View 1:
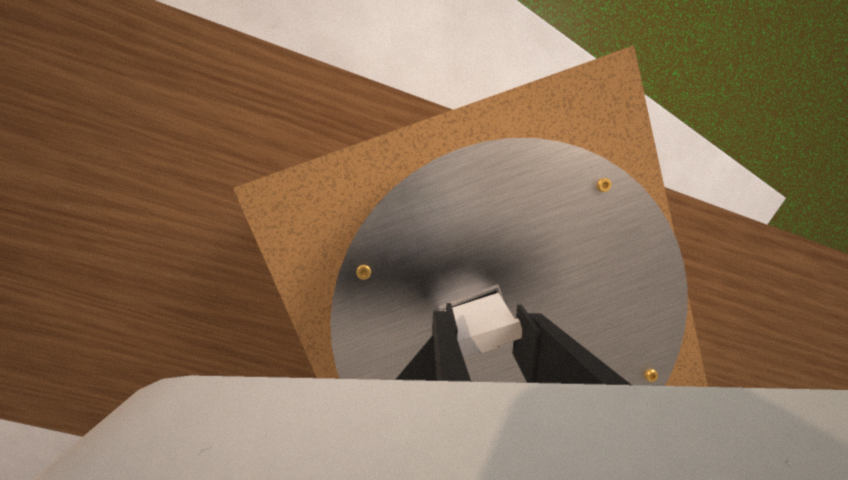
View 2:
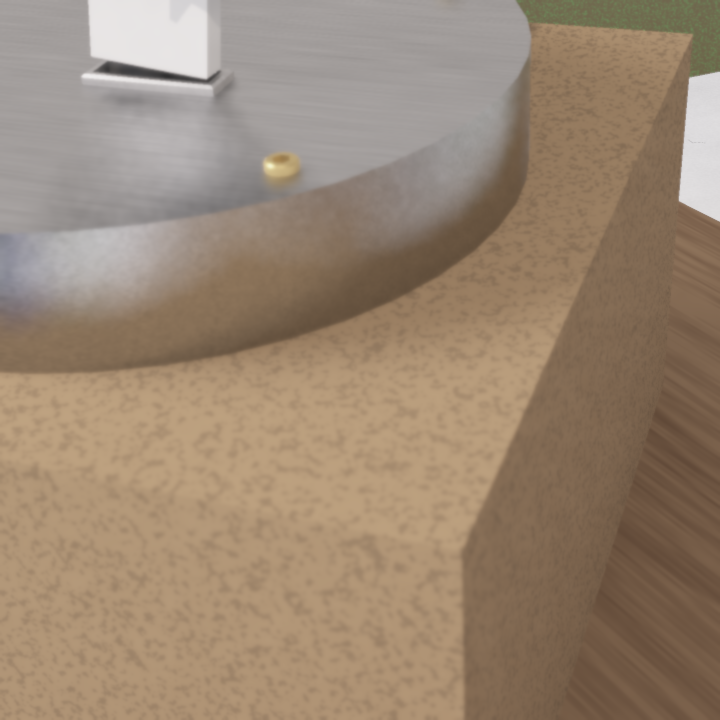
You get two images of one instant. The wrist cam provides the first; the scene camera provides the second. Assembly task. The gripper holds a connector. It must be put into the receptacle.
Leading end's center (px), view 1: (472, 307)
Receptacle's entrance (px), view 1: (472, 306)
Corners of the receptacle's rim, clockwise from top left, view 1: (443, 309), (496, 290), (500, 302), (447, 322)
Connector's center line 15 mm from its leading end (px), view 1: (481, 327)
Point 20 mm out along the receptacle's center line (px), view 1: (488, 329)
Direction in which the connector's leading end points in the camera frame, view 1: [0.00, -0.24, 0.97]
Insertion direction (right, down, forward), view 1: [-0.08, -0.16, 0.98]
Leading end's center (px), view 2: (155, 64)
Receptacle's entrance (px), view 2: (156, 71)
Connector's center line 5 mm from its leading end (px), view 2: (154, 31)
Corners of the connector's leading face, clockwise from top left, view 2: (91, 57), (106, 48), (220, 70), (207, 80)
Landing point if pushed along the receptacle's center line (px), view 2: (156, 71)
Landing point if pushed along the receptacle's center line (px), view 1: (472, 306)

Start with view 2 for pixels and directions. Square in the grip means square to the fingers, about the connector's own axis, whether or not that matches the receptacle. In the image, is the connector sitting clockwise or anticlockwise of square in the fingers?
anticlockwise

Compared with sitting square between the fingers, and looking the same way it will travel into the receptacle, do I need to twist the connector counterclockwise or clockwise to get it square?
clockwise

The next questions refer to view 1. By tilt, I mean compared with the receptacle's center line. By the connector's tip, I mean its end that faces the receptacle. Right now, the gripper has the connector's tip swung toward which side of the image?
Right
